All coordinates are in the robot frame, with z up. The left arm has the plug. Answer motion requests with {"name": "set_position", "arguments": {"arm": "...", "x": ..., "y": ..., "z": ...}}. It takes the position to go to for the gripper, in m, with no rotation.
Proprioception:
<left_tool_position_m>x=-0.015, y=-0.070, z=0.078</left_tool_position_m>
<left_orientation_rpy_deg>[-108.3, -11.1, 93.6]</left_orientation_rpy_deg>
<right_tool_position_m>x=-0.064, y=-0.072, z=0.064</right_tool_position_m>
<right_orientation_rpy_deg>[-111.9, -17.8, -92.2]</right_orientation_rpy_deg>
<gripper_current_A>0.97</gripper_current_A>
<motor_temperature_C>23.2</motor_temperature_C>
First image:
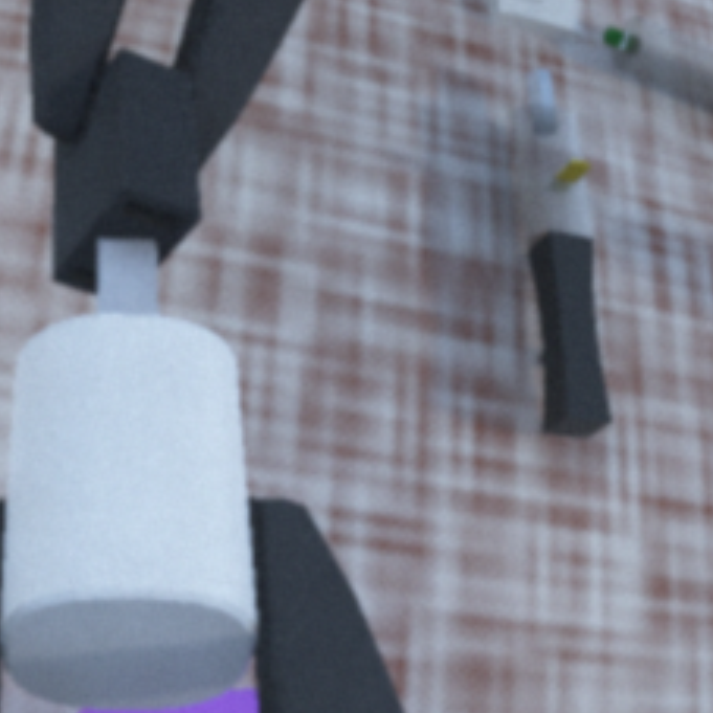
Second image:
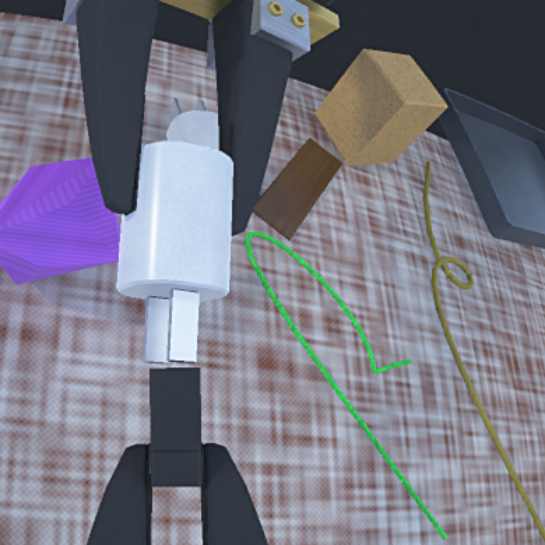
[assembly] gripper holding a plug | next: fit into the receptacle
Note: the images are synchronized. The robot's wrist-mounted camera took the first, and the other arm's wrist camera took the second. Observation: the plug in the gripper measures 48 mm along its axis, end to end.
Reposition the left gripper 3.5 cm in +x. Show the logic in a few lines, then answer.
Now at x=-0.015, y=-0.070, z=0.078
Move by x=0.035, y=0.000, z=0.000
x: -0.015 + 0.035 = 0.020
y: -0.070 + 0.000 = -0.070
z: 0.078 + 0.000 = 0.078
Answer: {"name": "set_position", "arguments": {"arm": "left", "x": 0.020, "y": -0.070, "z": 0.078}}

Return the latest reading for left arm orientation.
[-108.3, -11.1, 93.6]
